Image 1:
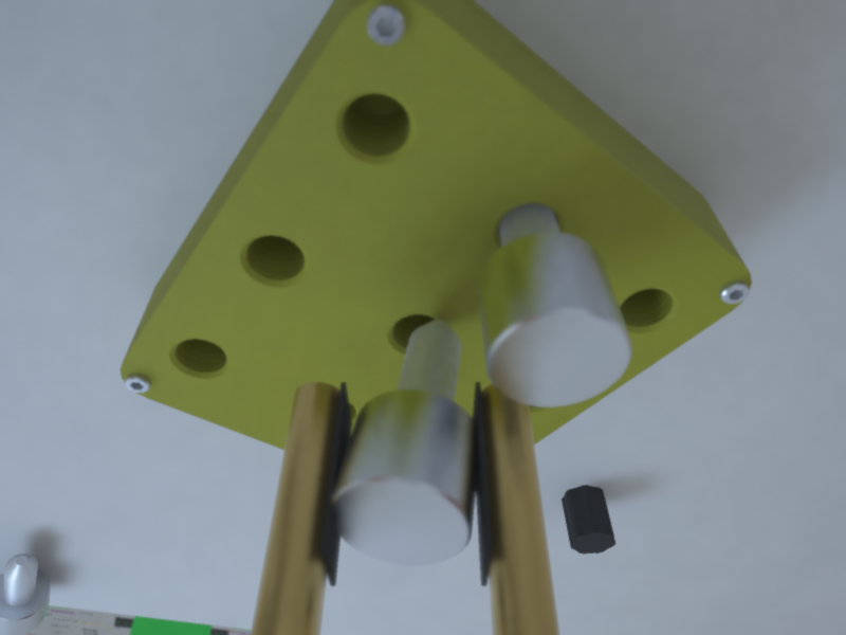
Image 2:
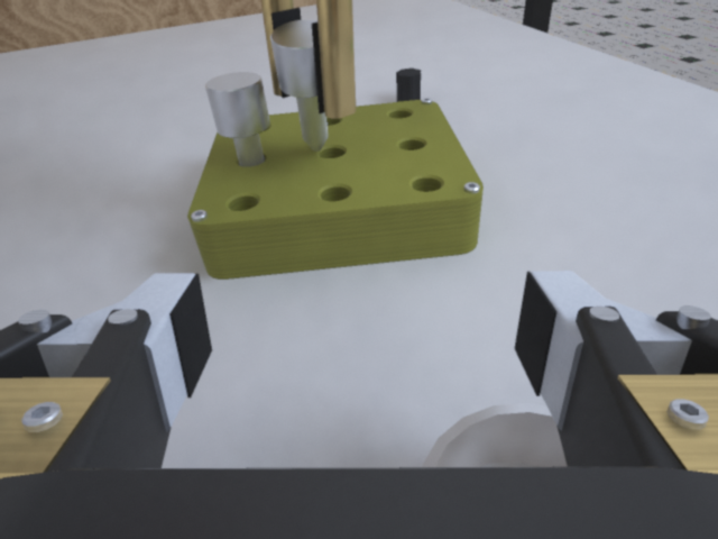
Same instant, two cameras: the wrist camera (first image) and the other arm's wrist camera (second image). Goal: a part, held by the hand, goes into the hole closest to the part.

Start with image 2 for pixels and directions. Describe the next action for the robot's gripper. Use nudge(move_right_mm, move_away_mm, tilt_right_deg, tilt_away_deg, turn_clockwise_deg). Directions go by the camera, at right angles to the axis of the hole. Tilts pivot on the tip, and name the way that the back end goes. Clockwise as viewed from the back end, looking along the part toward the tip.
nudge(6.4, -1.2, 0, 11, 0)
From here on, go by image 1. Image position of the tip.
(439, 326)
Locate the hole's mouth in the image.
(418, 336)
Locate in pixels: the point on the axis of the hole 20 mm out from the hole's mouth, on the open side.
(419, 404)
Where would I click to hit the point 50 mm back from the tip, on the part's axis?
(401, 513)
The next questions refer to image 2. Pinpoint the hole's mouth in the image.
(331, 151)
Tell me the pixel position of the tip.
(317, 149)
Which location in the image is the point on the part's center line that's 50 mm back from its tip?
(301, 39)
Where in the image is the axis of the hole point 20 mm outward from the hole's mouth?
(326, 108)
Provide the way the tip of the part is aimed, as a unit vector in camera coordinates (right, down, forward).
[0.05, 0.63, 0.77]
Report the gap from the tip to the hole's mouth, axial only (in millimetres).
1 mm
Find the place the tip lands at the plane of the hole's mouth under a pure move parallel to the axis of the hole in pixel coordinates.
(317, 151)
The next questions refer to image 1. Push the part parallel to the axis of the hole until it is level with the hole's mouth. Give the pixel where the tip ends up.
(438, 321)
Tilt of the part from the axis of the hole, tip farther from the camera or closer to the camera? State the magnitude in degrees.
farther, 7°
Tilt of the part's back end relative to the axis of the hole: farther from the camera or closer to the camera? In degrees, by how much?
closer, 7°
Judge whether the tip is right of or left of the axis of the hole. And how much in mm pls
right, 5 mm
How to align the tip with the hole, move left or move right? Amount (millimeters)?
left, 5 mm
